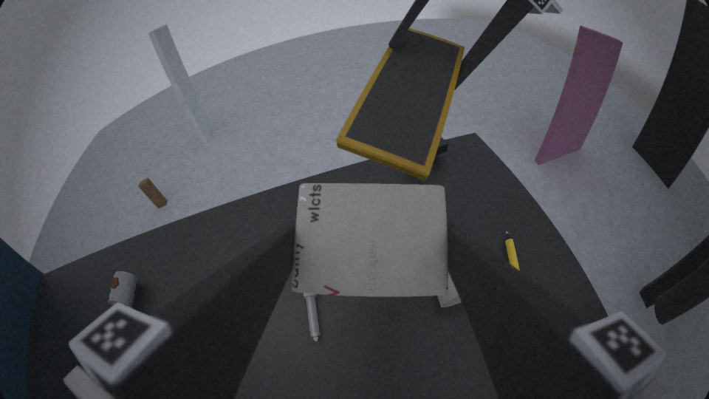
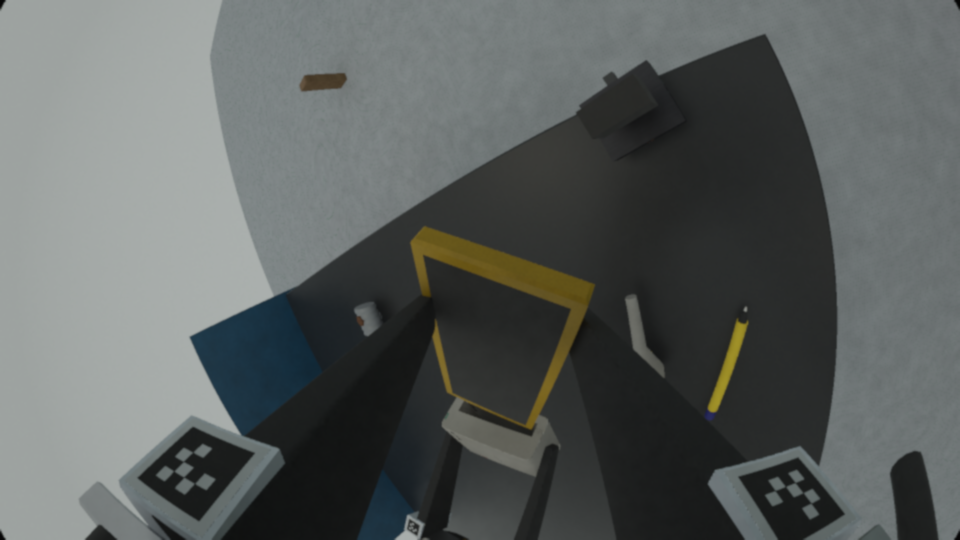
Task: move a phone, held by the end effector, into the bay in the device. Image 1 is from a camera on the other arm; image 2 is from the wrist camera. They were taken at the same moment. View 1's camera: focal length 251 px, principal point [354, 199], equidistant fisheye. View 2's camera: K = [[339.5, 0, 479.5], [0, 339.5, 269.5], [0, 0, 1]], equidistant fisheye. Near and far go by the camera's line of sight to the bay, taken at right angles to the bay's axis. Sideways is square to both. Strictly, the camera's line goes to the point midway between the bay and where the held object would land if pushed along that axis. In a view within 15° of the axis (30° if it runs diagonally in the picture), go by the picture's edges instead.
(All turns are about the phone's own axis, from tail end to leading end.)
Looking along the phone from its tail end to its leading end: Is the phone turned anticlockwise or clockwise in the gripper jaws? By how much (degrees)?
22° clockwise

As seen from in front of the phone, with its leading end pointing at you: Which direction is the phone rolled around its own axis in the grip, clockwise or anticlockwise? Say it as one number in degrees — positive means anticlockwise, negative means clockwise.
22
